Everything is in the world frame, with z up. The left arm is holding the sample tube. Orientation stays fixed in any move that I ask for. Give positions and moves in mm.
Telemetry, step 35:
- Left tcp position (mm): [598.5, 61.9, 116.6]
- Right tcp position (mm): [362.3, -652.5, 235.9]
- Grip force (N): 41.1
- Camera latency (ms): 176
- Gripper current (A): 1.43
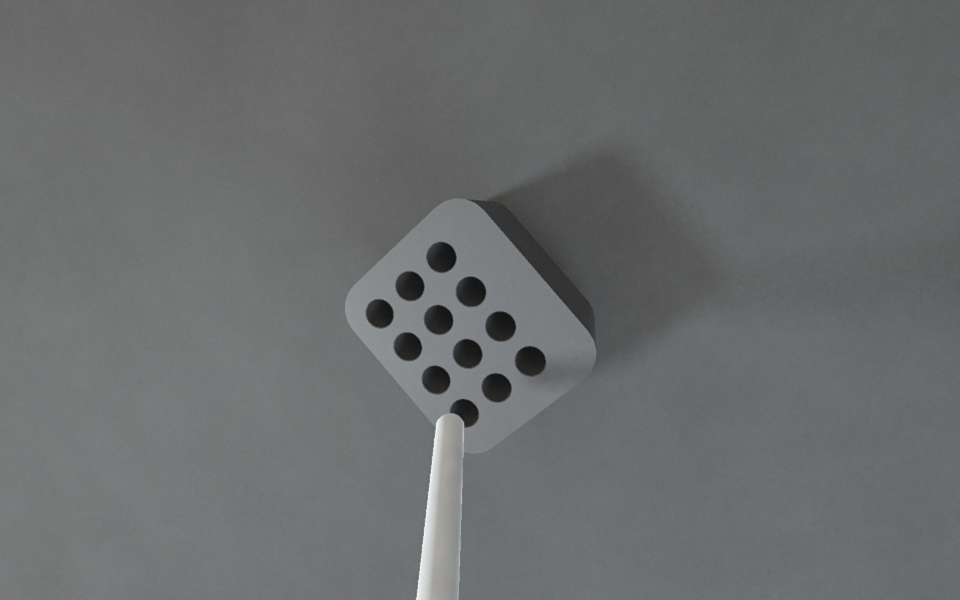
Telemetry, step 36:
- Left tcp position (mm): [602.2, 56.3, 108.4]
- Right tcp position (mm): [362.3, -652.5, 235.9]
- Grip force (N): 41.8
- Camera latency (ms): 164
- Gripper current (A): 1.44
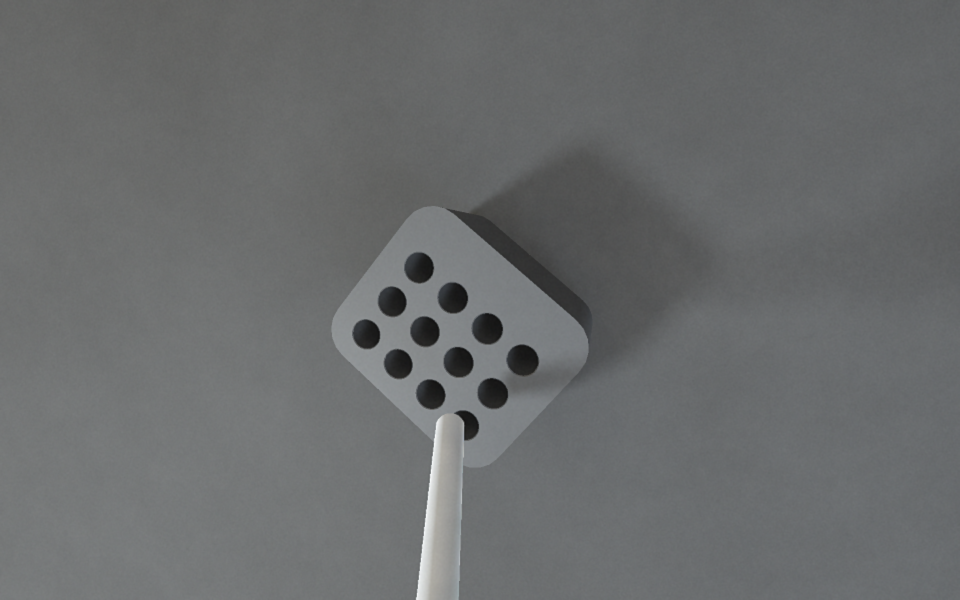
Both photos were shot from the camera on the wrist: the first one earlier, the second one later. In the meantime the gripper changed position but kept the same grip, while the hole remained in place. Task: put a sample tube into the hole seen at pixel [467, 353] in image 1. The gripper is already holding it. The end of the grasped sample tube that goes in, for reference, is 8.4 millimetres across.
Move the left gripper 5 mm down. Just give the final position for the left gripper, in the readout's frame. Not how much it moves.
[602.2, 56.3, 103.4]
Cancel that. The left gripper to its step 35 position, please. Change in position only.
[-3.7, 5.6, 8.2]
